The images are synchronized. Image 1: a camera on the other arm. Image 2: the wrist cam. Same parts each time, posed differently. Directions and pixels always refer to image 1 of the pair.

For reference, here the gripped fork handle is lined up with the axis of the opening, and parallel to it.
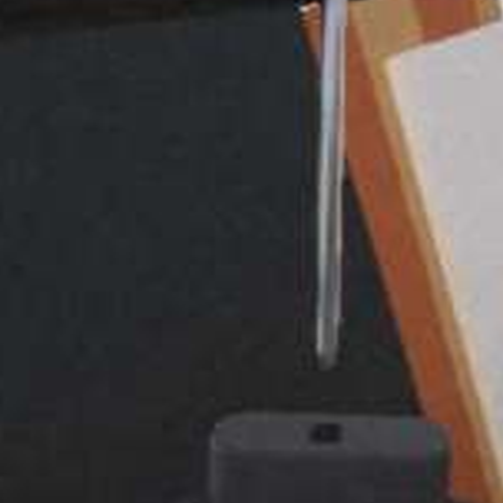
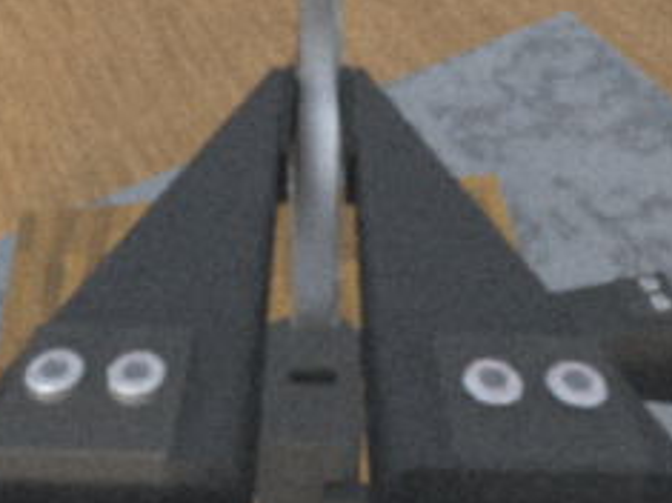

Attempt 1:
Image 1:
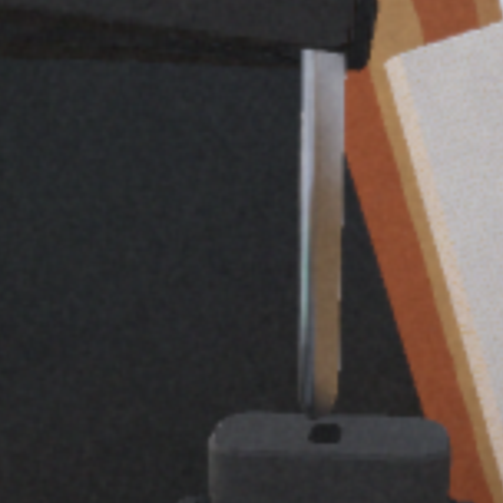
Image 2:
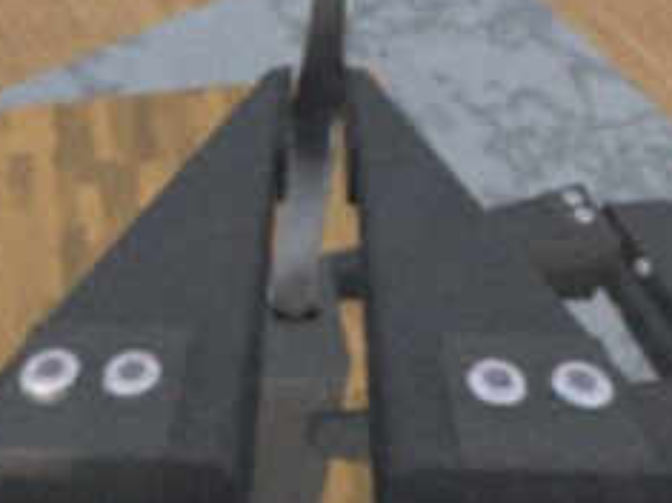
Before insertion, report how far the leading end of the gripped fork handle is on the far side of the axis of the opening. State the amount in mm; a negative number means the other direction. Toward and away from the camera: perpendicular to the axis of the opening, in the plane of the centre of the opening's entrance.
2
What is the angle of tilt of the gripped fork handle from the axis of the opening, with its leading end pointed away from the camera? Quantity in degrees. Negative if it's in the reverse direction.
0
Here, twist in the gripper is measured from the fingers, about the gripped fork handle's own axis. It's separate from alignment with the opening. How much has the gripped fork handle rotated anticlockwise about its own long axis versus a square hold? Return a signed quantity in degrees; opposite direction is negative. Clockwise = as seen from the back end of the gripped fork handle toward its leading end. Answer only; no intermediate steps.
-17
